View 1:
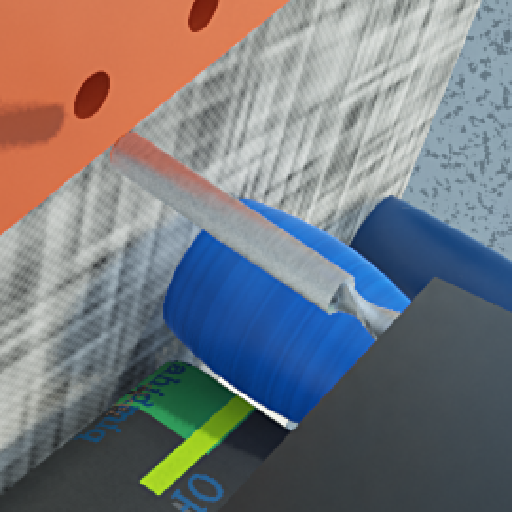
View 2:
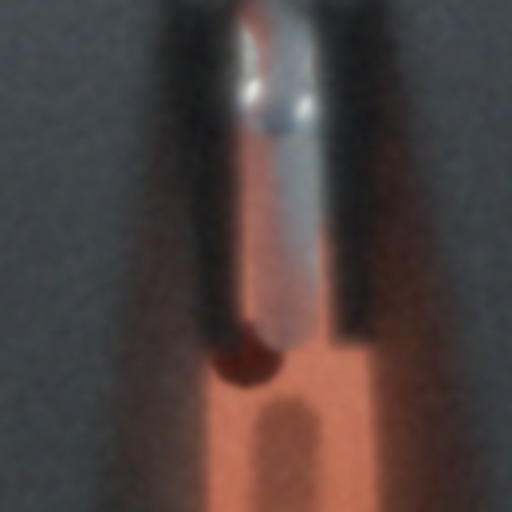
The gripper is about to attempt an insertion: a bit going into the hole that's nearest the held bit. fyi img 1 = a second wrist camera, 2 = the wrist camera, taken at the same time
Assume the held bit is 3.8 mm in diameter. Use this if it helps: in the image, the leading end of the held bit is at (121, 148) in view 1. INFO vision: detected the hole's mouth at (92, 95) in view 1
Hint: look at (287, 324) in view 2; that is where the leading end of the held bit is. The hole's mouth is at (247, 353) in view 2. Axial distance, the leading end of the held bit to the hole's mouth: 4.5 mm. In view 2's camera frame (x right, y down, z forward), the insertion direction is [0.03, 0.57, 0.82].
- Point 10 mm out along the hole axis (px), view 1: (184, 156)
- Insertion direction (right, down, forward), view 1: [-0.83, -0.56, 0.08]
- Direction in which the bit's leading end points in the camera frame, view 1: [-0.83, -0.56, 0.09]
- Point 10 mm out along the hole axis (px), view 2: (241, 272)
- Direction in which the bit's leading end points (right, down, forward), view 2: [0.03, 0.57, 0.82]
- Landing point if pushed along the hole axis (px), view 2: (288, 359)
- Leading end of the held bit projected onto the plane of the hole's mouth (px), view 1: (80, 121)
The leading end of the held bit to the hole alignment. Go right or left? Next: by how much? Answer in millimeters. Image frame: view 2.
Left, 2.5 mm
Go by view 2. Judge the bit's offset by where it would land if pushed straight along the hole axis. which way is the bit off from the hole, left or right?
right
